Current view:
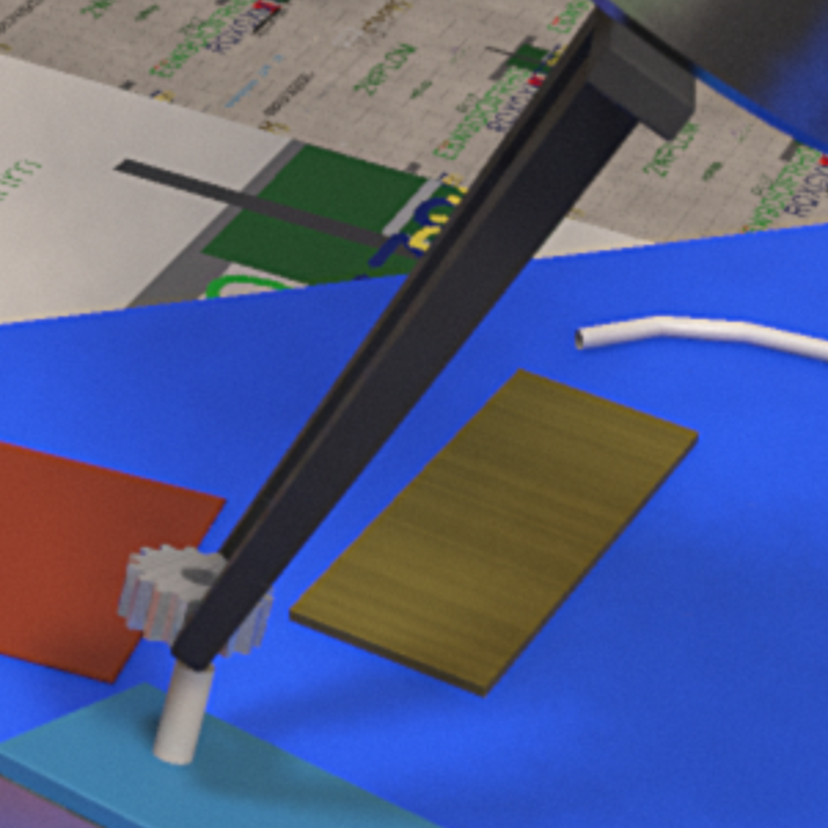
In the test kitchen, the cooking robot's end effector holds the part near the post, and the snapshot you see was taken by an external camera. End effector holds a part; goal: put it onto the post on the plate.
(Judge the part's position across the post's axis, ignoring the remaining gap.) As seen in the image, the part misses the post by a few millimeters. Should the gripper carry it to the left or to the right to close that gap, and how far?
To the right, 2.5 mm
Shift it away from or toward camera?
Away
